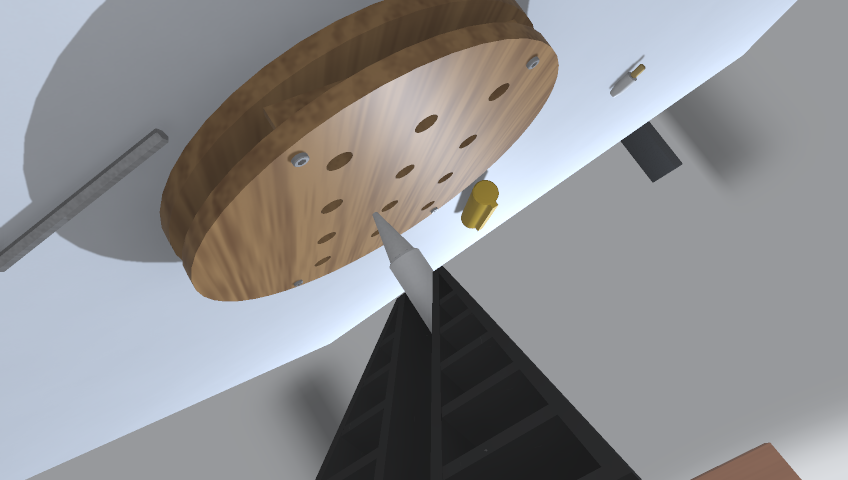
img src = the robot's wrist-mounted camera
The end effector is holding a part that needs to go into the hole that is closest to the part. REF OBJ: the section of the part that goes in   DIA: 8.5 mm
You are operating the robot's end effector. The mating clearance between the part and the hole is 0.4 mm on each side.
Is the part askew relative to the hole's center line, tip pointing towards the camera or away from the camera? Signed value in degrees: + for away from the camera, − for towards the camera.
3
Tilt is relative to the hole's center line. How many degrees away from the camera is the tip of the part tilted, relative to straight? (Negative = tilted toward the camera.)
3°
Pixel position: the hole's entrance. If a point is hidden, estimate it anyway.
(339, 161)
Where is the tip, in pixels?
(374, 213)
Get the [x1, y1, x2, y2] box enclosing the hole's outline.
[326, 151, 352, 170]
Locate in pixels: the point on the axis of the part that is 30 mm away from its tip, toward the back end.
(428, 294)
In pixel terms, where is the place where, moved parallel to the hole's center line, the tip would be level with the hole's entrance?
(341, 161)
